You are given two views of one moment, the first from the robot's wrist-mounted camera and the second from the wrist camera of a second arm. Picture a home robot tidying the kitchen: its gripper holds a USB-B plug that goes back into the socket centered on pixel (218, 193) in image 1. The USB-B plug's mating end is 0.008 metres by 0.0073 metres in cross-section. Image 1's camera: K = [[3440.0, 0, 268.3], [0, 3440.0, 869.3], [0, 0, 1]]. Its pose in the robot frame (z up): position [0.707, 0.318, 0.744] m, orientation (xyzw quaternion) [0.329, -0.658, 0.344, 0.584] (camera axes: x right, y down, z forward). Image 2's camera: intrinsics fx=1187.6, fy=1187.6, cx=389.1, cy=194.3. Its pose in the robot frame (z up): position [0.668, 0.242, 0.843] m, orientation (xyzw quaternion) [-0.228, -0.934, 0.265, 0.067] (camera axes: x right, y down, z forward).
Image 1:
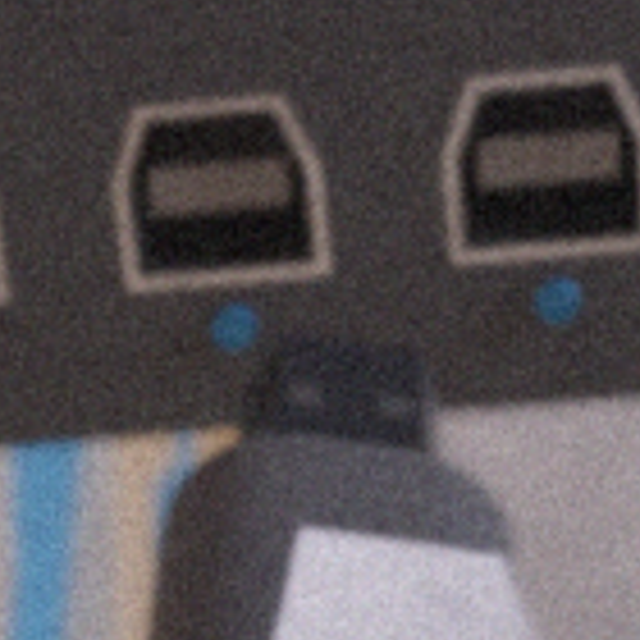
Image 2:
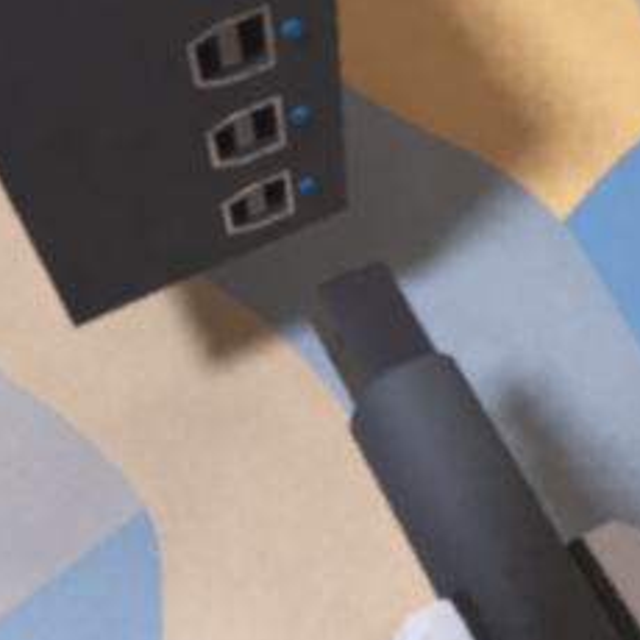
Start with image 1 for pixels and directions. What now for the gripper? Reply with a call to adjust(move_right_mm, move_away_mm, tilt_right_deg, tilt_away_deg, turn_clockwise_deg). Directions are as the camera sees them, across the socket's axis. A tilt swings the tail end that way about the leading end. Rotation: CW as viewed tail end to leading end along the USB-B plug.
adjust(-5.9, 1.3, 0, 0, -14)
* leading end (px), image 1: (338, 421)
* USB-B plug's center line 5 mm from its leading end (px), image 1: (337, 477)
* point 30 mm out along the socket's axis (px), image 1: (185, 482)
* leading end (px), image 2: (343, 291)
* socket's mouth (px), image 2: (246, 135)
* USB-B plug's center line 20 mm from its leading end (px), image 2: (439, 462)
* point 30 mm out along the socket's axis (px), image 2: (364, 347)
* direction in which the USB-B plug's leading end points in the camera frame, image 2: [-0.46, -0.76, 0.47]
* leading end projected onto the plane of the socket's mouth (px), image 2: (239, 105)
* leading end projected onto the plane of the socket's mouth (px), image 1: (346, 177)
